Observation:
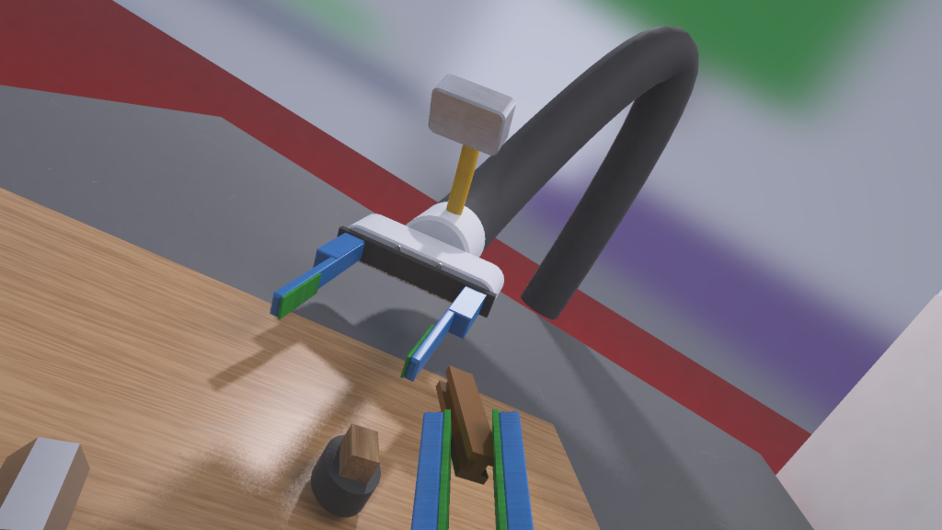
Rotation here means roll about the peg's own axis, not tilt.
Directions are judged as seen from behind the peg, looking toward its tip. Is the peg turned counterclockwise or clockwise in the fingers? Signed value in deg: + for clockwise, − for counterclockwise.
32
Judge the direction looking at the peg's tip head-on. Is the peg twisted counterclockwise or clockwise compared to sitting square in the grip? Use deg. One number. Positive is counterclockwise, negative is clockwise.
32
